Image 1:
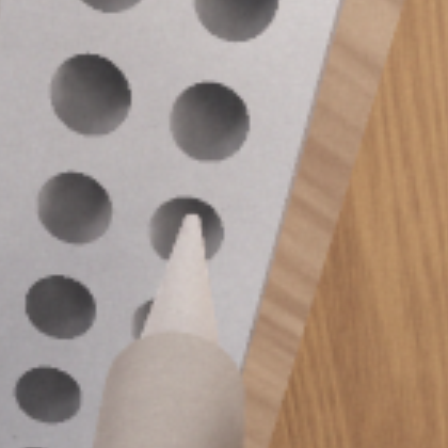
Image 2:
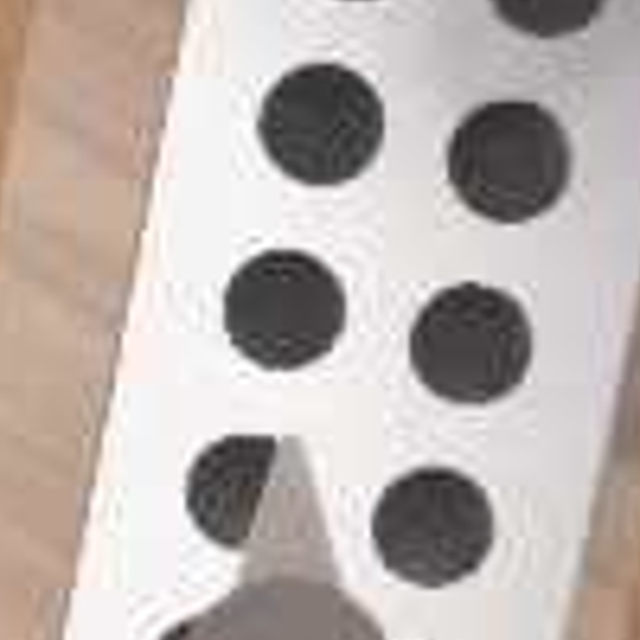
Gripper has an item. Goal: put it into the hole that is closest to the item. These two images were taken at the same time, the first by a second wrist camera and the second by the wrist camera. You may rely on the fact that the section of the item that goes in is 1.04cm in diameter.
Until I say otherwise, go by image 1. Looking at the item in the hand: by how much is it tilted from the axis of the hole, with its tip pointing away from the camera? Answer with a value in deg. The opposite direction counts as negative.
0
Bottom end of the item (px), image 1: (192, 220)
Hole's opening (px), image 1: (209, 122)
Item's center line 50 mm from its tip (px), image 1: (171, 430)
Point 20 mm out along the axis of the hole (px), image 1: (205, 167)
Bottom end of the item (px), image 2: (292, 442)
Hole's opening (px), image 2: (283, 310)
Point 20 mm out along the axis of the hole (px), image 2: (280, 372)
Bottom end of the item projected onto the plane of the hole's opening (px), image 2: (296, 308)
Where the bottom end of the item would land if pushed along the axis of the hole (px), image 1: (201, 123)
